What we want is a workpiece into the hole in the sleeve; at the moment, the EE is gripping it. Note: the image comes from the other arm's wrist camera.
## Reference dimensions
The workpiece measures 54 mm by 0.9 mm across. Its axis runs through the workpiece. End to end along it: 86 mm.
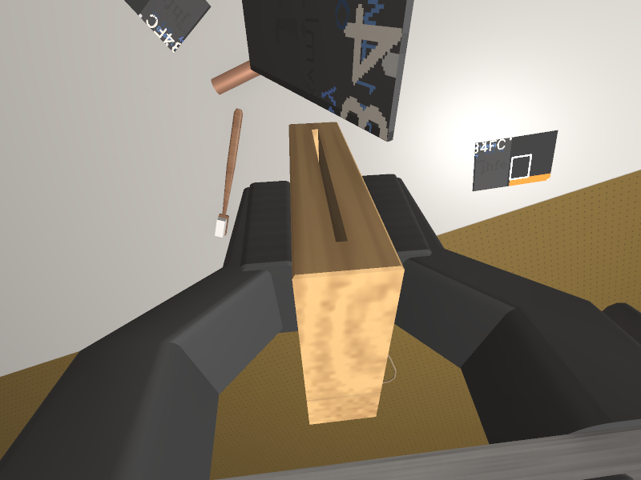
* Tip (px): [298, 94]
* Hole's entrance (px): [324, 167]
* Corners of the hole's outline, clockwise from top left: [311, 130], [318, 129], [347, 239], [335, 240]
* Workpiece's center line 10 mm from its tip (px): [295, 28]
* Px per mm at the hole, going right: 4.4
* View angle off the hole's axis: 66°
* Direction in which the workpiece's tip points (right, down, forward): [-0.01, 0.78, 0.62]
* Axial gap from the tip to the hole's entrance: 16.1 mm
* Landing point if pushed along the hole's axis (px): [303, 174]
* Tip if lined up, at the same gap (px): [322, 89]

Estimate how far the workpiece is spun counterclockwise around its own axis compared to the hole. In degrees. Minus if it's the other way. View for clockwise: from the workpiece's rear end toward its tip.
23

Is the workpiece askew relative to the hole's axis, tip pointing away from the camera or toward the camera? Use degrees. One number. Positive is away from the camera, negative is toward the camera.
1

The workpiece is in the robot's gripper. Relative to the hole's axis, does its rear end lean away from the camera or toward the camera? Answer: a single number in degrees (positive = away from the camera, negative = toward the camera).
-1

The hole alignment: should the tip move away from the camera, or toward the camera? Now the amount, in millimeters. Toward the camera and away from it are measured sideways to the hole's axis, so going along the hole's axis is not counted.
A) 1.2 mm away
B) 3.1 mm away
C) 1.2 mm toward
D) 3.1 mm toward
B

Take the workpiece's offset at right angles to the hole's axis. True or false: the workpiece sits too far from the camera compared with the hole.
False

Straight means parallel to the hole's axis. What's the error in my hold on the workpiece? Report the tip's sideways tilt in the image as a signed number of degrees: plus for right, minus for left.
-2°

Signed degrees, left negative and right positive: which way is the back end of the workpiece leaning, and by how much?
+2°
